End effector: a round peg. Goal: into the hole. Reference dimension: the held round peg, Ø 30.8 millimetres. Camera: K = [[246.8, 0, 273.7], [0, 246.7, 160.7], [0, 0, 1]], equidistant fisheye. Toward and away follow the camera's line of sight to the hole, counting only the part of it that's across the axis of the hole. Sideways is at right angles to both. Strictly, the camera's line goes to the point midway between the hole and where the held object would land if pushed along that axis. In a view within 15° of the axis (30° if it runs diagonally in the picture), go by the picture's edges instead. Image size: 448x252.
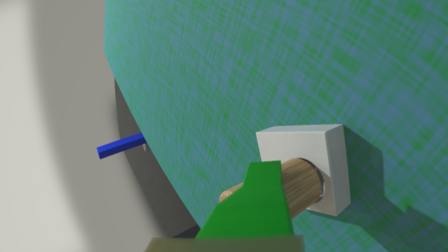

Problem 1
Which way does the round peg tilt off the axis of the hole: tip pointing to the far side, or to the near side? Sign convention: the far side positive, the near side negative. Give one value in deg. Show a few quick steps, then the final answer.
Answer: If it were straight, the round peg would be seen about 46° from end-on
It's seen about 46° from end-on
Its tail end leans 46 - 46 = 0°
Answer: 0
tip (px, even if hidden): (302, 180)
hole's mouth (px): (304, 181)
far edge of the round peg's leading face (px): (290, 188)
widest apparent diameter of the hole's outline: 50 px
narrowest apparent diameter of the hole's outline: 35 px
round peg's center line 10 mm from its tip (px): (291, 187)
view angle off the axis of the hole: 46°
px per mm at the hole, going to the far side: 1.1
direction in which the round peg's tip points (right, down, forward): [0.69, -0.32, 0.64]
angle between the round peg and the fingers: 44°
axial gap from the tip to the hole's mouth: 1.0 mm
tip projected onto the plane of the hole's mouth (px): (303, 180)
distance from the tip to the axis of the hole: 1.1 mm
